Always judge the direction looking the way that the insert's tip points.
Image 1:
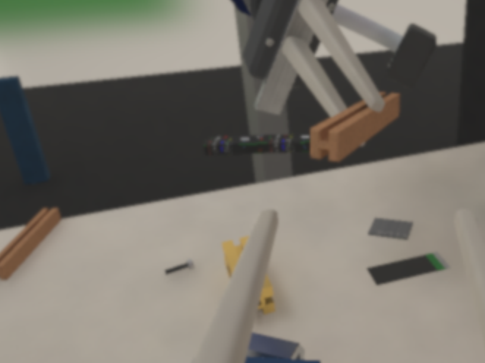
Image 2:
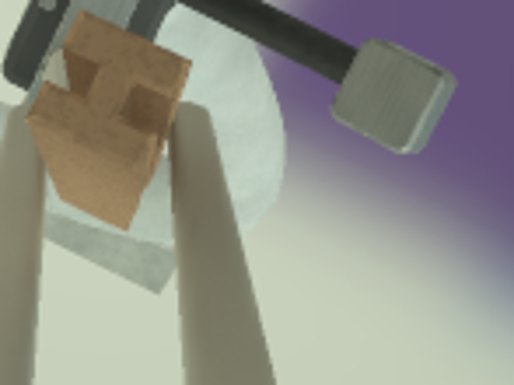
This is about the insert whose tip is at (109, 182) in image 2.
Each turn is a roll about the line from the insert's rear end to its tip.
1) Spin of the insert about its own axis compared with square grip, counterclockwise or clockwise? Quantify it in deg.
Clockwise, 26 degrees
